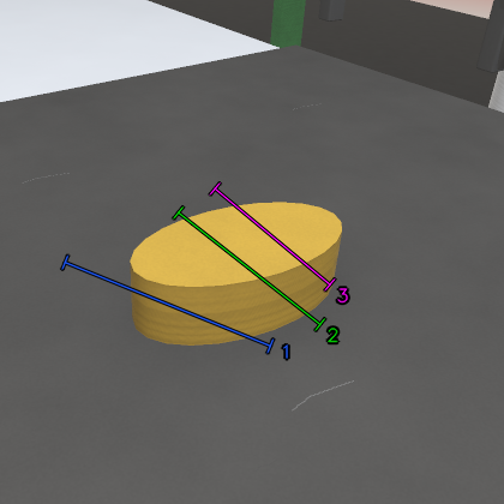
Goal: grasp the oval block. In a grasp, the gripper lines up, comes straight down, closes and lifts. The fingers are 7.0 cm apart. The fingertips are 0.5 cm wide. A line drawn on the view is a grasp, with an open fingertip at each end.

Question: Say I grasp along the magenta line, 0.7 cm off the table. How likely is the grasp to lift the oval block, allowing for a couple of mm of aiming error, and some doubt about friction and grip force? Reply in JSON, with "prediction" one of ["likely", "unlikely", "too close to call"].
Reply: {"prediction": "unlikely"}
